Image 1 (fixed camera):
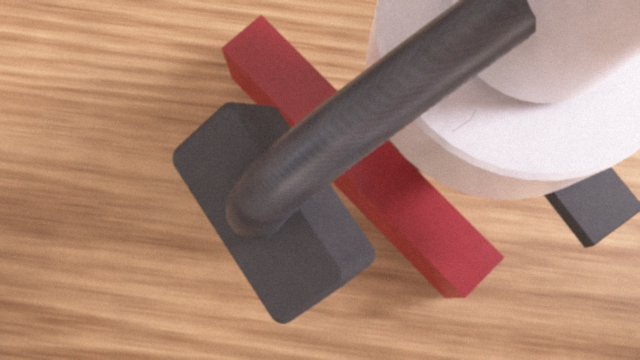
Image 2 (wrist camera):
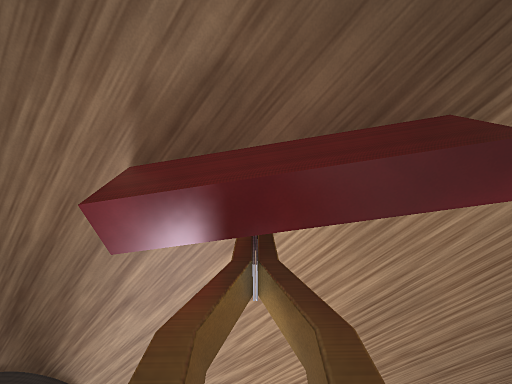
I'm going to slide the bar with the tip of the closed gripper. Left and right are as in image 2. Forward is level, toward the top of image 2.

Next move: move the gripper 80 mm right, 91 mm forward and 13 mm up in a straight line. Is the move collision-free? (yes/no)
no
